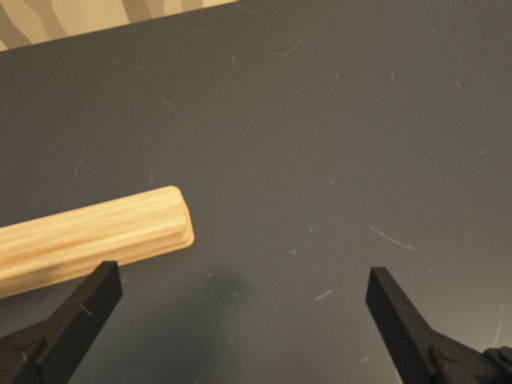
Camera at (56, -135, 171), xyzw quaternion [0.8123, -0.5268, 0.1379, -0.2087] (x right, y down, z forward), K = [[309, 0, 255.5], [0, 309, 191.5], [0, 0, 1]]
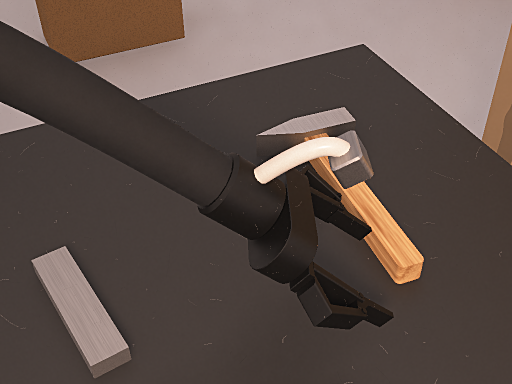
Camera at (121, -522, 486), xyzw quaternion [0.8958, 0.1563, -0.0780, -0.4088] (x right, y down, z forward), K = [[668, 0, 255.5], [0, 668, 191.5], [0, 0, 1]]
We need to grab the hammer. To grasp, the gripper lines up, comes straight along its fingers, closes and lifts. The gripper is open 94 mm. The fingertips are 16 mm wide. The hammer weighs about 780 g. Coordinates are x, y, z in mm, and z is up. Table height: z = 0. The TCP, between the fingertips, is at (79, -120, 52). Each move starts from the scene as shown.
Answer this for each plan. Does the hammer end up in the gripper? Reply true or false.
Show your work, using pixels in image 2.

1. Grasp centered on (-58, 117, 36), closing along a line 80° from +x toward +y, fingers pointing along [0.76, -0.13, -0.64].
Open fingertips: (284, 134) and (320, 95)
Their height above the table: 36 mm
Way in: clear.
The fingers overlap it by 2 mm from their tips.
They meet a corner or a slope.
That's too steep for friction to hold.
Answer: false

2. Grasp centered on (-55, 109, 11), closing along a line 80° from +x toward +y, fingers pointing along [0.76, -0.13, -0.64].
Open fingertips: (284, 156) and (320, 116)
Their height above the table: 11 mm
Way in: a finger hits the hammer at (256, 135).
Answer: false
